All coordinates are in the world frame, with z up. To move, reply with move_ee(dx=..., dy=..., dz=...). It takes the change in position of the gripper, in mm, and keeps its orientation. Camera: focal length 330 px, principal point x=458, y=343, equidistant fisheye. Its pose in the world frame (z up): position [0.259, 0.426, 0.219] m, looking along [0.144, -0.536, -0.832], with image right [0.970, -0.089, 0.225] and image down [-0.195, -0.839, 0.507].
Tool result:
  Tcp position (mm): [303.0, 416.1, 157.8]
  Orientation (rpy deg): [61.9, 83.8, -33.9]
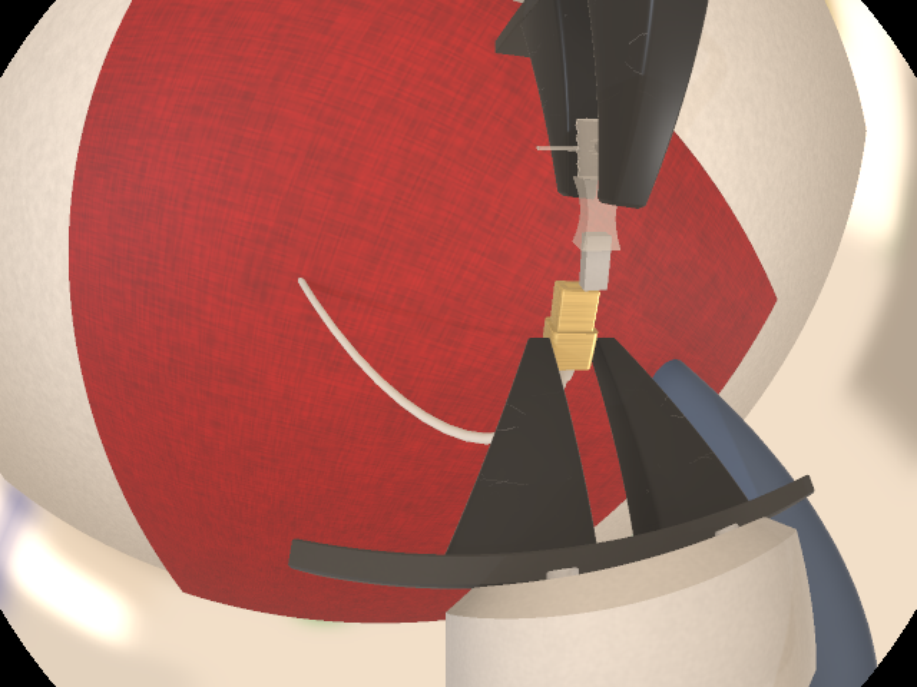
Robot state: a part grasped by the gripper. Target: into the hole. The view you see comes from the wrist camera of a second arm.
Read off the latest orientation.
[61.9, 83.8, -33.9]

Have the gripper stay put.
move_ee(dx=0.0, dy=0.0, dz=0.0)
